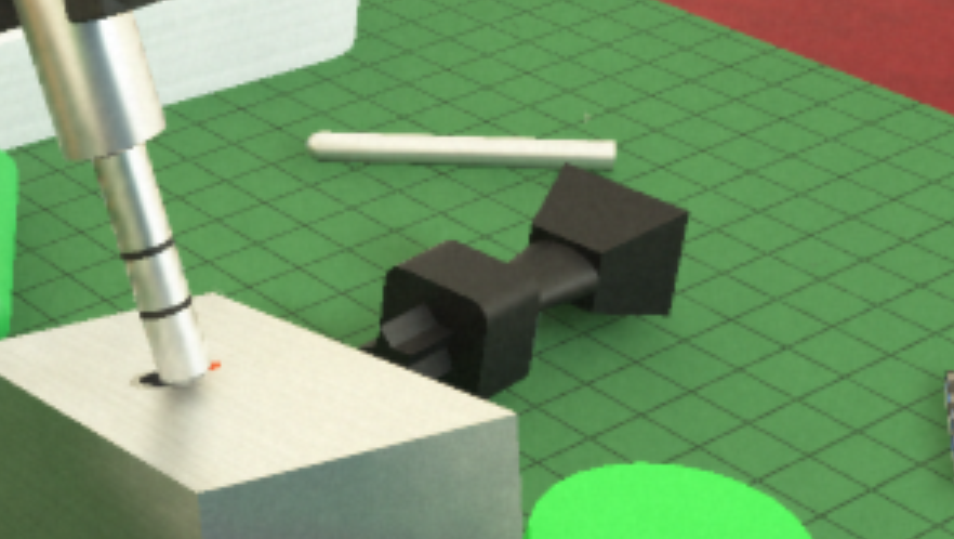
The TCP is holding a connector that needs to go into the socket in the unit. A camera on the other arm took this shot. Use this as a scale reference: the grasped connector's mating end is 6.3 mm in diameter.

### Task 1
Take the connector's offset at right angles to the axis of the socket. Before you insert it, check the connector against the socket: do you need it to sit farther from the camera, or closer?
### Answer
Farther
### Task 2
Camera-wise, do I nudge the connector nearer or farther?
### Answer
farther
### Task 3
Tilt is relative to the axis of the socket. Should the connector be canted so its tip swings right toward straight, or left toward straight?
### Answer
Left
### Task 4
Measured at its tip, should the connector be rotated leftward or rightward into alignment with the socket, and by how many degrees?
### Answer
Leftward, 11°
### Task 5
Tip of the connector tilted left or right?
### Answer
Right
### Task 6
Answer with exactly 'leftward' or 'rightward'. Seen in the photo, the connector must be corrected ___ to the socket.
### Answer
leftward
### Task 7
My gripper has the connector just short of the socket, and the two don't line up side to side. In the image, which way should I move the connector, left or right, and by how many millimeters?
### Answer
Left, 2.5 mm
